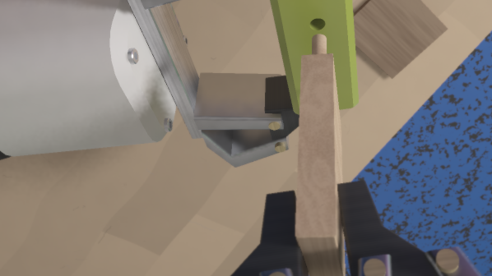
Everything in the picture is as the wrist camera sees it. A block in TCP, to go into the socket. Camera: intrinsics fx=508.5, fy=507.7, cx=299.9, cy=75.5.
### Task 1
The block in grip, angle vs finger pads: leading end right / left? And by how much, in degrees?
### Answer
7° right
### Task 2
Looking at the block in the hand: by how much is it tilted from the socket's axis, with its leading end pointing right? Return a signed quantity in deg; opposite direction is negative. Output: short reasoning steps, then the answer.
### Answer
Leading end at (322, 65)
50 mm back along its center line: (323, 213)
If it were straight, that would be at (346, 204)
The difference has a component of 24.5 px left
At about 3.94 px/mm, that's 24.5 / 3.94 = 6.2 mm
Its back end leans asin(6.2 / 50) = 7° that way, so its leading end points right
Answer: 7
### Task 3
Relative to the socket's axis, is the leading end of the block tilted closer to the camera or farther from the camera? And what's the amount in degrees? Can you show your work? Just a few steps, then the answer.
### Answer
If it were straight, the block would be seen about 45° from end-on
It's seen about 50° from end-on
Its back end leans 50 - 45 = 5° farther from the camera, so its leading end points closer to the camera
Answer: 5° closer
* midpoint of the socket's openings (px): (321, 54)
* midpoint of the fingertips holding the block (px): (319, 206)
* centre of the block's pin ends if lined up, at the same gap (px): (323, 64)
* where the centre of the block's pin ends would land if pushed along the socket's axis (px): (321, 54)
